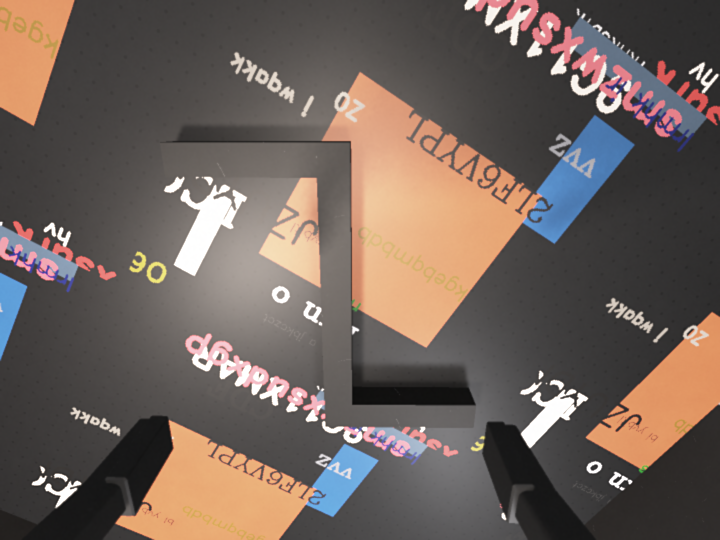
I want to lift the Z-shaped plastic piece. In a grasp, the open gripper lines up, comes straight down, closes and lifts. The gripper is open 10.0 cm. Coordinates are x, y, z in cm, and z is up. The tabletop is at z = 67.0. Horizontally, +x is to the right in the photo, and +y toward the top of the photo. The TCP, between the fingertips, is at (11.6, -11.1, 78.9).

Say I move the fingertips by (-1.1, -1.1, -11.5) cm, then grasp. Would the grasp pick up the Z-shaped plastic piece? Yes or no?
Yes
